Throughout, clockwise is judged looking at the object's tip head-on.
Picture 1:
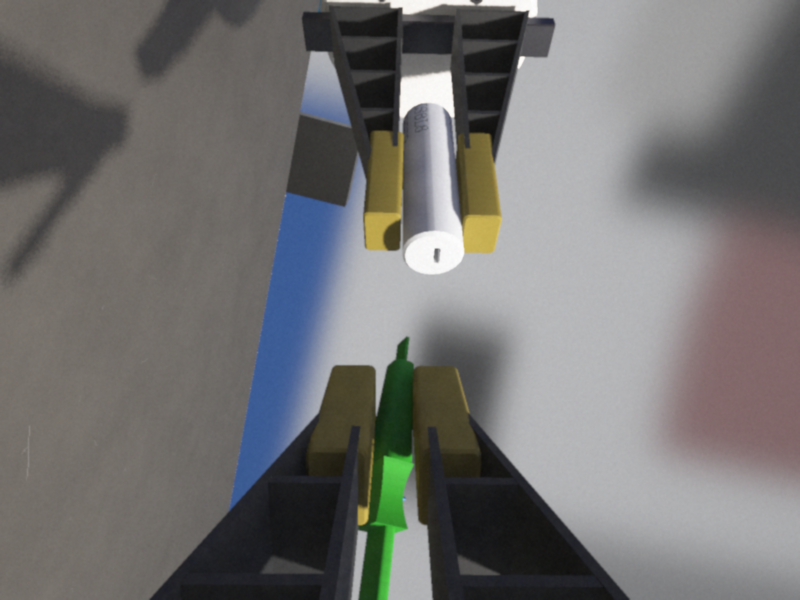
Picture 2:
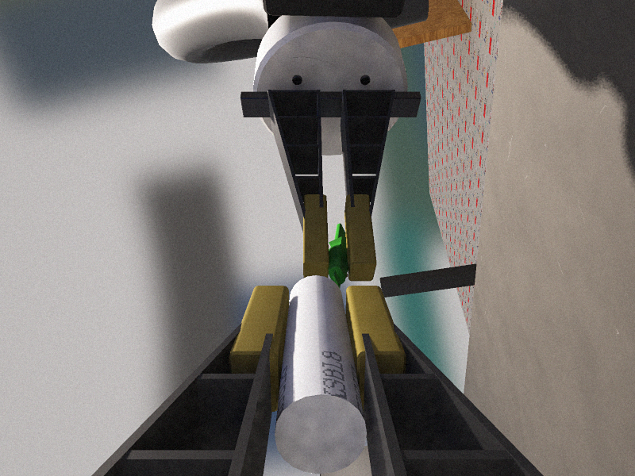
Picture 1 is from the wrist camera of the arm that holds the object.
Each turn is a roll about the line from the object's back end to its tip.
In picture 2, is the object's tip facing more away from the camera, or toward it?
Toward
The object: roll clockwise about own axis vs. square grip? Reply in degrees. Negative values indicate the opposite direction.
-26
